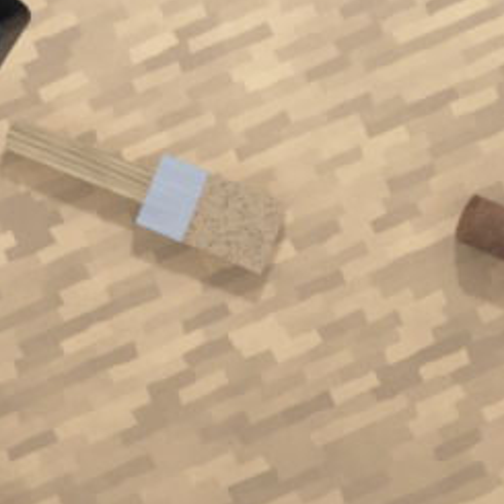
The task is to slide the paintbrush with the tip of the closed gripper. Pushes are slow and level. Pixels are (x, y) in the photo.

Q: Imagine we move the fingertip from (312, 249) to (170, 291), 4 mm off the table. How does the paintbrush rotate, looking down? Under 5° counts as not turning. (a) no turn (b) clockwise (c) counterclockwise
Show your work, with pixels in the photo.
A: In the photo, it goes mostly left.
The center of mass is at (159, 192).
The push's line passes below the center of mass.
Pushing left, below the center of mass, turns it clockwise.
Answer: b
